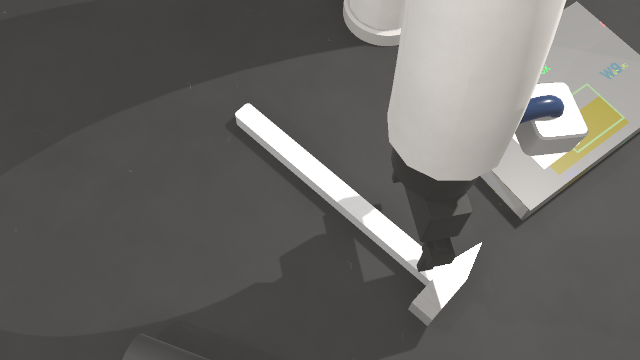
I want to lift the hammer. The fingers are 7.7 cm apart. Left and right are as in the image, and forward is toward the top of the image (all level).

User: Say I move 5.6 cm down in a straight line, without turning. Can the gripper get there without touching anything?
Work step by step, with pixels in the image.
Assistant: Path of the gripper's tip: (411, 222) to (402, 244)
Height above the table: 3.5 cm to -2.0 cm
After 2.1 cm, a finger hits the hammer at (426, 275).
Answer: No.
